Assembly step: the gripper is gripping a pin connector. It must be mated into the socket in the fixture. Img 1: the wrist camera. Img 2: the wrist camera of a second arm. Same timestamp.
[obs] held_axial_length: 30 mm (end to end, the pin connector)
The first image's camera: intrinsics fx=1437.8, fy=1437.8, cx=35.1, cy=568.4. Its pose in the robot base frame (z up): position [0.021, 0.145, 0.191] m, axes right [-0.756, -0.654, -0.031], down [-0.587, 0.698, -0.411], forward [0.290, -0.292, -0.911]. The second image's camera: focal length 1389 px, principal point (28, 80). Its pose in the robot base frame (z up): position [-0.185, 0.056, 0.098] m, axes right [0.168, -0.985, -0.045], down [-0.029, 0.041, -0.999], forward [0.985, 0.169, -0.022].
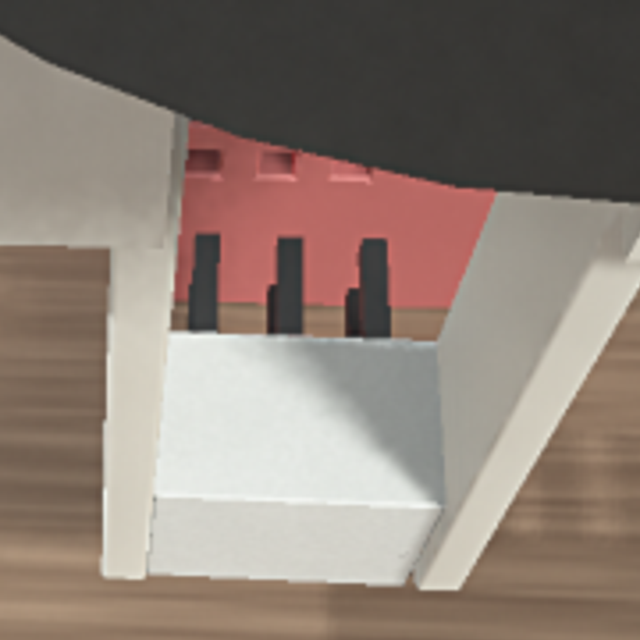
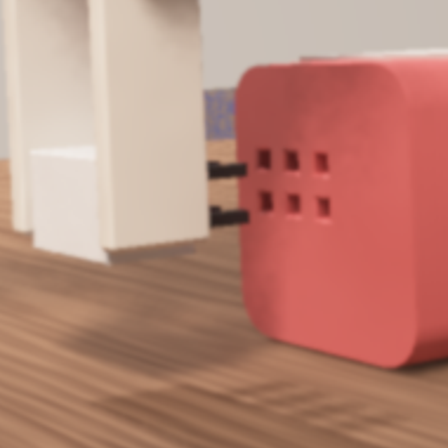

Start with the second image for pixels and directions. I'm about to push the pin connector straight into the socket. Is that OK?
Yes. It's lined up and straight, so guide it straight in.
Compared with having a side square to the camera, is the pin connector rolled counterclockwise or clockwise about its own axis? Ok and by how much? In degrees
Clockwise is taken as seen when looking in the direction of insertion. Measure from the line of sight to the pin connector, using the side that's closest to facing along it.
clockwise, 7°
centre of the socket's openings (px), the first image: (282, 140)
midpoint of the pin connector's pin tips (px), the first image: (284, 268)
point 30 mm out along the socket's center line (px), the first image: (287, 387)
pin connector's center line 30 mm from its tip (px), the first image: (286, 540)
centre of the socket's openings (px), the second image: (291, 183)
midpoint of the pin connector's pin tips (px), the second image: (217, 189)
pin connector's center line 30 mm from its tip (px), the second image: (68, 205)
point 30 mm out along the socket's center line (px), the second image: (153, 198)
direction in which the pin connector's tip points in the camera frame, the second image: [0.89, -0.05, 0.46]
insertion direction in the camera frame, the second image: [0.88, -0.05, 0.47]
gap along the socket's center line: 1.6 cm
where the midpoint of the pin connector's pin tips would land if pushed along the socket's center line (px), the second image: (291, 181)
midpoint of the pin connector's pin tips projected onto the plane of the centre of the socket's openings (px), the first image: (281, 138)
